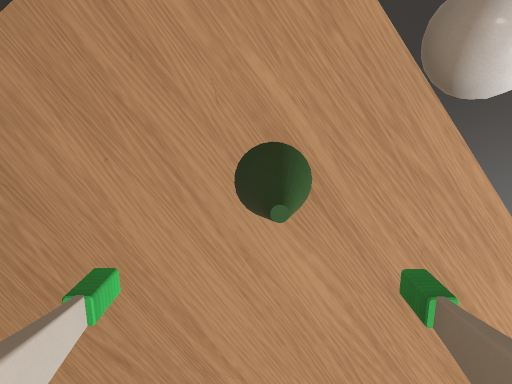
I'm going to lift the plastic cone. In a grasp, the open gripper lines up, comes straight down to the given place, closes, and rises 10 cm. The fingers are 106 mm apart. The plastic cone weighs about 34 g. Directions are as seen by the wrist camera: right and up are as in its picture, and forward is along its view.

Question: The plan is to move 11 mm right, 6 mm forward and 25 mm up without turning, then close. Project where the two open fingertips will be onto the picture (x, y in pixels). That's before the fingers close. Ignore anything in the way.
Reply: (153, 213) and (420, 214)

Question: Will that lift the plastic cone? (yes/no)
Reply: yes

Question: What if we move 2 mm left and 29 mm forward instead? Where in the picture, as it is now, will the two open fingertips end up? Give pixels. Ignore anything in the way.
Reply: (140, 264) and (369, 265)
